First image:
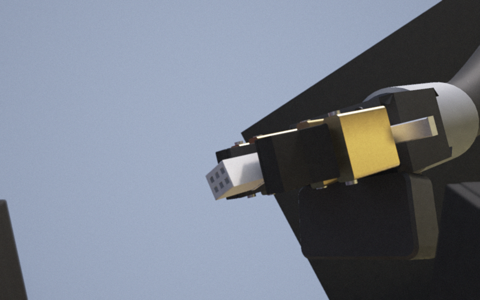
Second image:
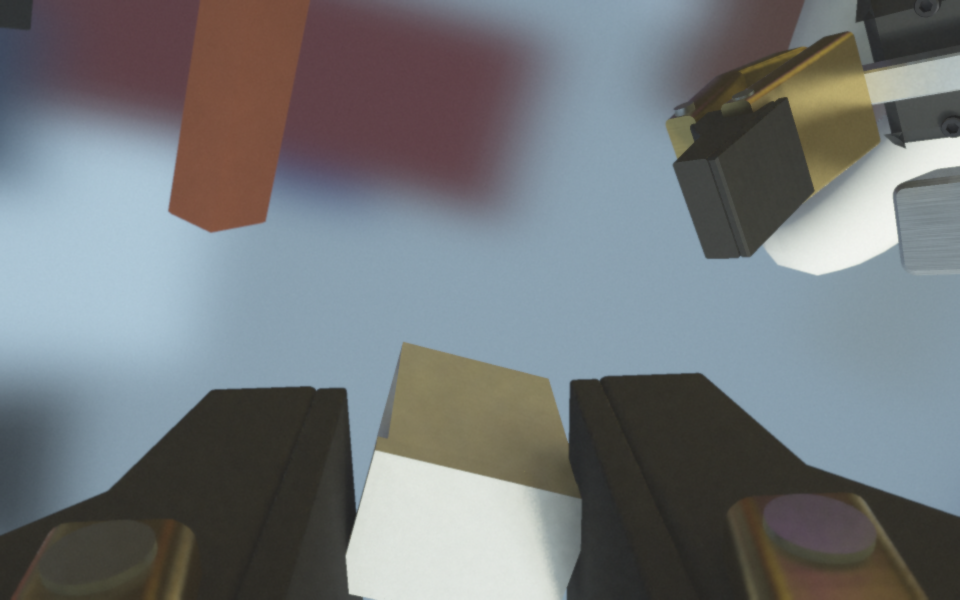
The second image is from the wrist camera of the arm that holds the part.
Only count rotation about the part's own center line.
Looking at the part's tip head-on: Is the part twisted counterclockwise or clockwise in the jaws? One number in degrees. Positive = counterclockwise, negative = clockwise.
17
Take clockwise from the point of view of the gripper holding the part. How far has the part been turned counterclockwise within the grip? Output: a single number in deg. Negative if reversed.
-17
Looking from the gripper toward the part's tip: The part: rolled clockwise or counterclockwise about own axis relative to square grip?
Clockwise
